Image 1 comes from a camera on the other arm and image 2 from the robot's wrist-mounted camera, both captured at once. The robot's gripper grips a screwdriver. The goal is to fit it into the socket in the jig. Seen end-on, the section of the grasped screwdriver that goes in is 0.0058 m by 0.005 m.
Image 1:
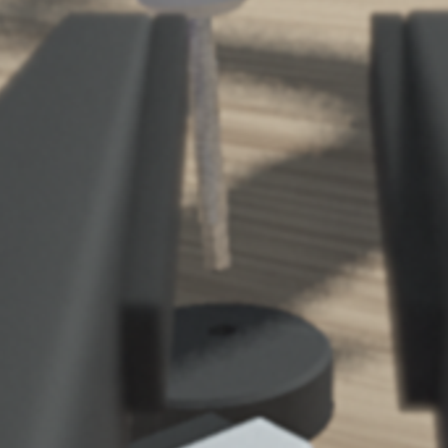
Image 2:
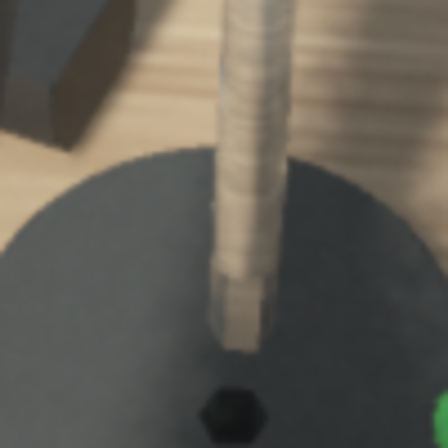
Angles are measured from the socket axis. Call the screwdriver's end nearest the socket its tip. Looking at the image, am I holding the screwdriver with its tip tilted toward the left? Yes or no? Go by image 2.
Yes

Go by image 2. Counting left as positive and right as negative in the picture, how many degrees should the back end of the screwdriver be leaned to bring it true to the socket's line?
2°

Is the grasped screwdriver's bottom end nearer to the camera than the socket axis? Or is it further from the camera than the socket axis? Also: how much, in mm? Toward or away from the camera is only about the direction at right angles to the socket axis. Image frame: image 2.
0.6 mm nearer

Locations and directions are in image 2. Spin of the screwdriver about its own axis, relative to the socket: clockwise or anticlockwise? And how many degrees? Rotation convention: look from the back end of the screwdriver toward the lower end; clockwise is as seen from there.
1° anticlockwise

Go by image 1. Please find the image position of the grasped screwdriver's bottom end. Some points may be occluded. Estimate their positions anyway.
(217, 266)

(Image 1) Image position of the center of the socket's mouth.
(222, 330)

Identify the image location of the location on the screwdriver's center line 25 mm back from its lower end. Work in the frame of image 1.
(207, 146)

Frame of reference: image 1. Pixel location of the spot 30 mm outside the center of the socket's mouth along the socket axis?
(213, 188)

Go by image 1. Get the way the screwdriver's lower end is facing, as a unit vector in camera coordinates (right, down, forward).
[0.08, 0.97, 0.21]

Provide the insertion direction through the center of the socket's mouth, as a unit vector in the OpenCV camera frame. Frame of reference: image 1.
[0.05, 0.97, 0.23]

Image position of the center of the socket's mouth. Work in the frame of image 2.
(233, 416)

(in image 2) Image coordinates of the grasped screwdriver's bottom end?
(241, 327)

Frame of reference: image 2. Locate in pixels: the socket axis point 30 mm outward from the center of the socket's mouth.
(236, 190)

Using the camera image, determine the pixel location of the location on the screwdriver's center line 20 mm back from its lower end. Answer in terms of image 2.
(250, 169)

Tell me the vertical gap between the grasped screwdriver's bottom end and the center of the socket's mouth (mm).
13.3

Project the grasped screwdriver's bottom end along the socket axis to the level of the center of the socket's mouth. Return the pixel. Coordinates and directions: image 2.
(239, 422)

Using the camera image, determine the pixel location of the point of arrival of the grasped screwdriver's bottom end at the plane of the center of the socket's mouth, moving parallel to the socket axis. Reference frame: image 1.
(221, 328)
